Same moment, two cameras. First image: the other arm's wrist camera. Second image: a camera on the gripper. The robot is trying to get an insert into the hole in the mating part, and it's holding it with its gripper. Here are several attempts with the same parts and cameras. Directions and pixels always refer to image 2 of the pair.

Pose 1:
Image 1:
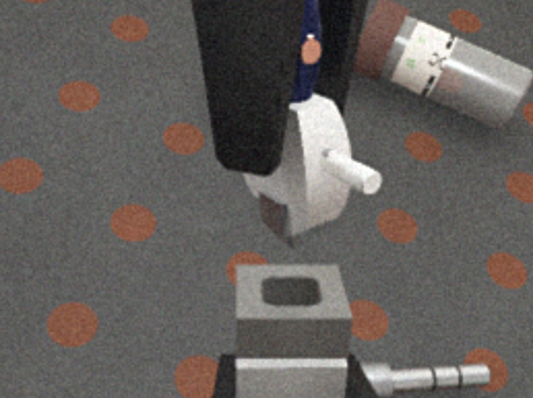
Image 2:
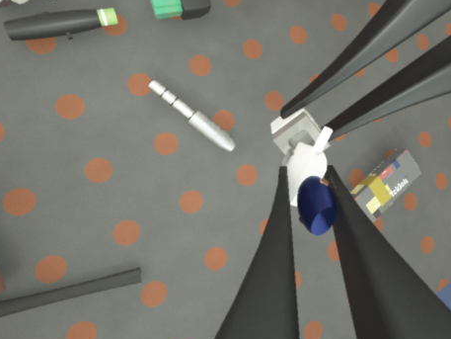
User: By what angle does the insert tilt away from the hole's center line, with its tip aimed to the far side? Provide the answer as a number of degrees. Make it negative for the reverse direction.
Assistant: -5

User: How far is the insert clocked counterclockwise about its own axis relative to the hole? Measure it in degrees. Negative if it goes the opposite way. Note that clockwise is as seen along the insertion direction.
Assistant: 28

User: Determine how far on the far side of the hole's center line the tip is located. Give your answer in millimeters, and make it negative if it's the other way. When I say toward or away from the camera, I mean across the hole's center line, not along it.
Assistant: 1.0

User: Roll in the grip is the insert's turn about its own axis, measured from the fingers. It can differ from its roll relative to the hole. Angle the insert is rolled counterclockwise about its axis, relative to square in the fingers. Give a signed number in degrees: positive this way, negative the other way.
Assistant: -26
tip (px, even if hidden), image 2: (292, 154)

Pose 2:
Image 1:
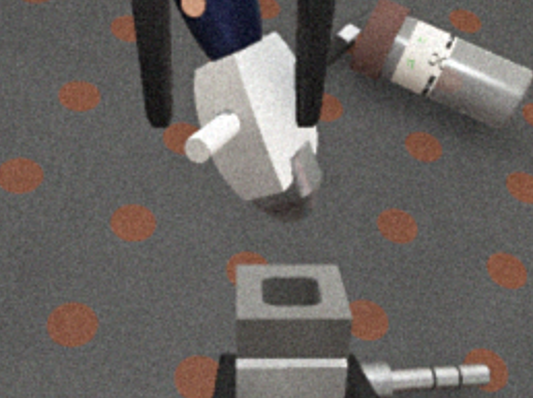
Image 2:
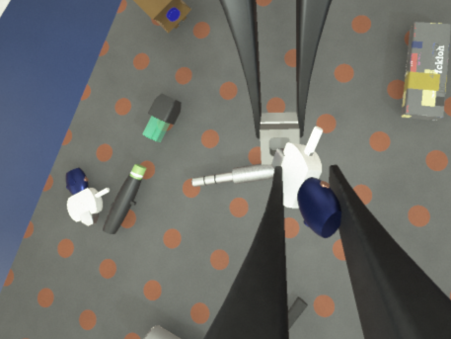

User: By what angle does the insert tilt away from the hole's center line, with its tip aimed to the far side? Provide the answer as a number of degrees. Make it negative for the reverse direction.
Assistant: -7

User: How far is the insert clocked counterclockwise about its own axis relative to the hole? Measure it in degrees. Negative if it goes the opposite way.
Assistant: -21

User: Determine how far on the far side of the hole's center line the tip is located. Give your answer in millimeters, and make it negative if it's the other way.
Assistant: -4.7

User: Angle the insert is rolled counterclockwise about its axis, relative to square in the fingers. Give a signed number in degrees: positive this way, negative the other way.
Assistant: -23
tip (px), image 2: (279, 153)

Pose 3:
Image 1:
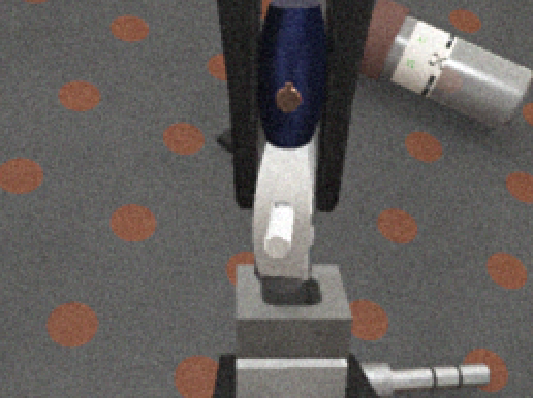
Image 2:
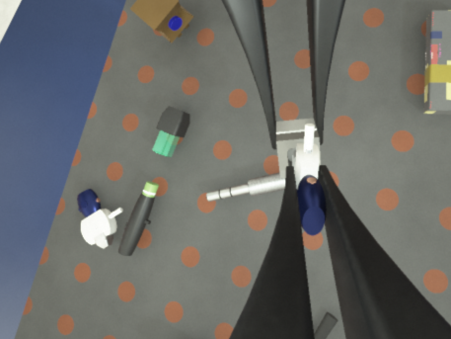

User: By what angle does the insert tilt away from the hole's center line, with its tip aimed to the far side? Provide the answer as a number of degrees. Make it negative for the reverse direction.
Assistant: 0

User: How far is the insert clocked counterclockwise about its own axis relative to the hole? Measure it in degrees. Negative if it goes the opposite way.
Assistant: -7

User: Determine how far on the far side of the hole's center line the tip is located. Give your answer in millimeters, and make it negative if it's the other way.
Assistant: -2.2

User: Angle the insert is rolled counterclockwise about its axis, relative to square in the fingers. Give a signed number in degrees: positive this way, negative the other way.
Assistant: -3
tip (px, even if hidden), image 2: (302, 155)

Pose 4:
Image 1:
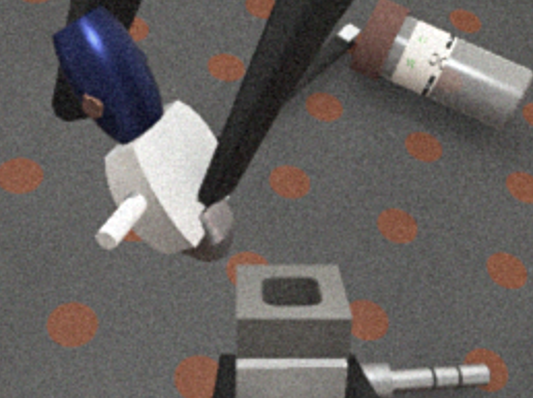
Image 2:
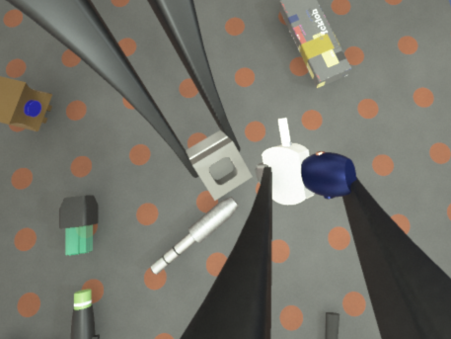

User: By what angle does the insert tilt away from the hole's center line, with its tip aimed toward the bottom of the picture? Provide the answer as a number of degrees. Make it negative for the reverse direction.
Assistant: 12

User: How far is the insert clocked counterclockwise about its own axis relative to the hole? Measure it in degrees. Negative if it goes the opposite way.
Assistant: -23

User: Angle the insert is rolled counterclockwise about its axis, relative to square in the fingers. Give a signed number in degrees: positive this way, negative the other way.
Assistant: 12
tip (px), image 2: (259, 172)
